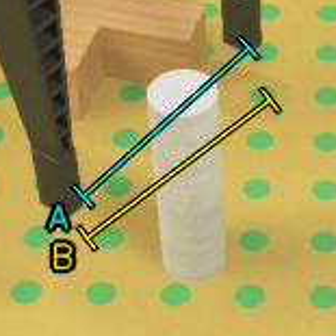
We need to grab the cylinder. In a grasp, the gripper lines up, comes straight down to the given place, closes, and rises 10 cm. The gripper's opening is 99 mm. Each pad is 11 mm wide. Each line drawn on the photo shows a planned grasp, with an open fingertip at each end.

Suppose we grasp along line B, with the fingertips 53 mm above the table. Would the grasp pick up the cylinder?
Yes
